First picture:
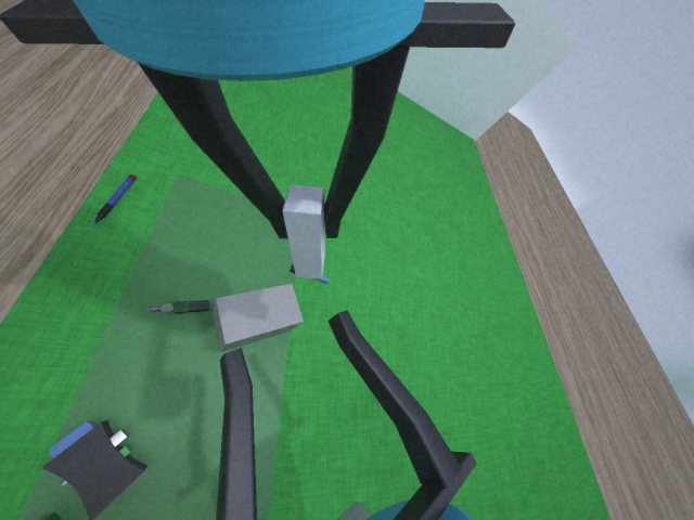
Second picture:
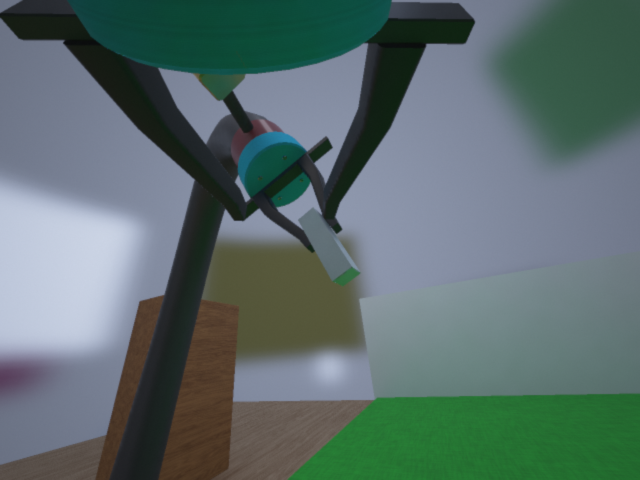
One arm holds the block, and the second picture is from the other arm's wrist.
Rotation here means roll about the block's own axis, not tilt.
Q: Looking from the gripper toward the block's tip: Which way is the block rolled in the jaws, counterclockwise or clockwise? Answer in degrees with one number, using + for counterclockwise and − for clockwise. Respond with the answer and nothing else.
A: -6

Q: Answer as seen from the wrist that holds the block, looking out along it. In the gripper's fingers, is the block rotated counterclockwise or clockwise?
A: Clockwise
